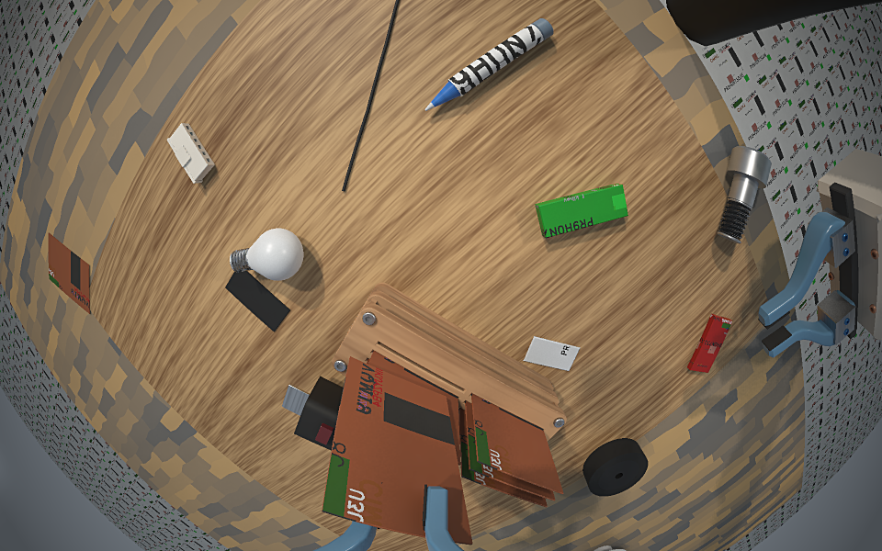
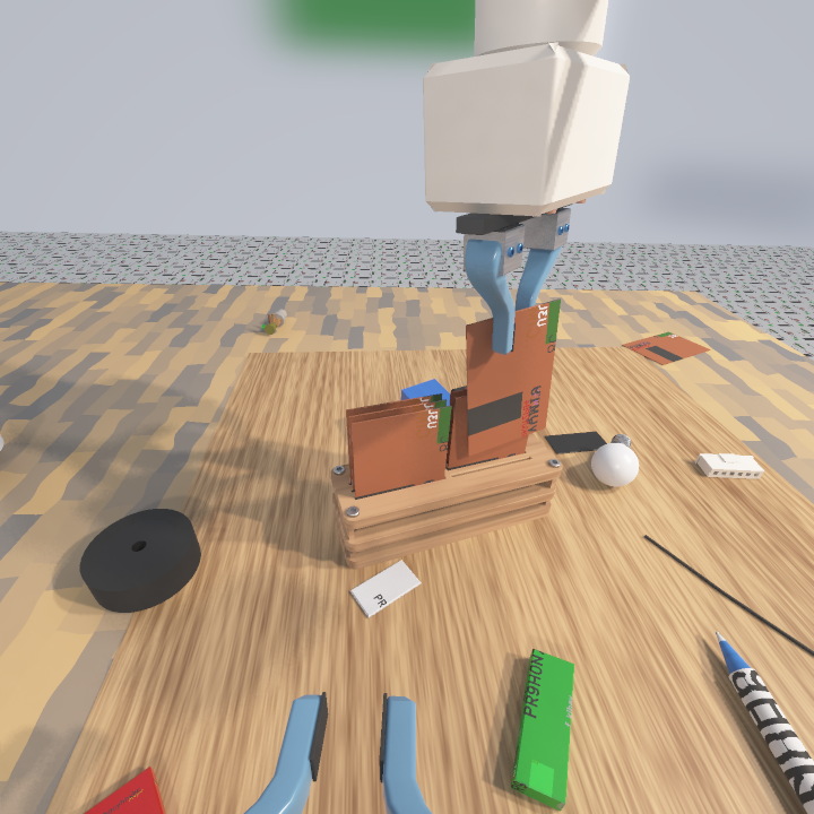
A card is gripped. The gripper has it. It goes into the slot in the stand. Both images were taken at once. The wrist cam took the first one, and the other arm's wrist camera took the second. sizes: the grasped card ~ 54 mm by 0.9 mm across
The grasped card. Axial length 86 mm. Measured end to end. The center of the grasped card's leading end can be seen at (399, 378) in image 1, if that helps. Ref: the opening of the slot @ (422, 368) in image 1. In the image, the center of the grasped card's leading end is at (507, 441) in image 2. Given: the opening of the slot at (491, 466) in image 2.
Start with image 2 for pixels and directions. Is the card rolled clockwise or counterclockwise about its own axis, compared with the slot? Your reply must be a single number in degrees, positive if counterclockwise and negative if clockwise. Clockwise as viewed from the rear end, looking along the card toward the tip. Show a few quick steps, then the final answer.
Across its tip, its midline runs from (470, 455) to (543, 428)
Matched to the slot, that would run from (469, 454) to (544, 429)
So it's rolled about 2° counterclockwise
Final answer: +2
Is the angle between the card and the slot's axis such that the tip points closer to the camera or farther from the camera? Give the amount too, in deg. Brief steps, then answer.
If it were straight, the card would be seen about 53° from end-on
It's seen about 48° from end-on
Its rear end leans 53 - 48 = 5° closer to the camera, so its tip points farther from the camera
Final answer: 5 degrees farther
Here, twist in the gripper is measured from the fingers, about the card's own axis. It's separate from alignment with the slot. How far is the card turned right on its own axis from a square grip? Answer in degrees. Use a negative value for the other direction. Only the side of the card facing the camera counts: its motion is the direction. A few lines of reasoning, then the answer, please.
Across its tip, its midline runs from (470, 455) to (543, 428)
Square in the fingers, that would run from (487, 467) to (526, 419)
So it's rolled about 31° left
Final answer: -31
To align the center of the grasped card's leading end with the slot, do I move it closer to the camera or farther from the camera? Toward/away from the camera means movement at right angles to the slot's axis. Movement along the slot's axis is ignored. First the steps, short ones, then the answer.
Image 2: tip at (507, 441), slot at (491, 466)
Image 1: tip at (399, 378), slot at (422, 368)
Let g be the gap along the axis, d the offset away from image 2's camera, and s the offset to the right in image 2
s ≈ 6.6 mm
In image 2 it looks 16.5 mm out along the axis: 0.76 g + 0.65 d - 0.01 s = 16.5
In image 1 it looks -10.7 mm across the axis (right is positive): -0.88 d - 0.47 s = -10.7
Solving: g = 14.4 mm, d = 8.6 mm
Final answer: Closer
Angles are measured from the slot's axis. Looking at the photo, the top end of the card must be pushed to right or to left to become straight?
right
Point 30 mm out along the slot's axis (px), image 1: (418, 402)
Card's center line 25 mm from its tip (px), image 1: (399, 411)
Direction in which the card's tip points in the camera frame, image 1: [-0.10, -0.36, 0.93]
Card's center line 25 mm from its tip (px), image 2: (509, 409)
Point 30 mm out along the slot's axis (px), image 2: (499, 427)
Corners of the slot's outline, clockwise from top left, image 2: (452, 474), (528, 457), (529, 458), (453, 476)
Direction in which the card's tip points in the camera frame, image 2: [0.10, 0.80, 0.60]
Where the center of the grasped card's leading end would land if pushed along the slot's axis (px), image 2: (504, 459)
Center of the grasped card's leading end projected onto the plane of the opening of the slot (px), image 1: (402, 363)
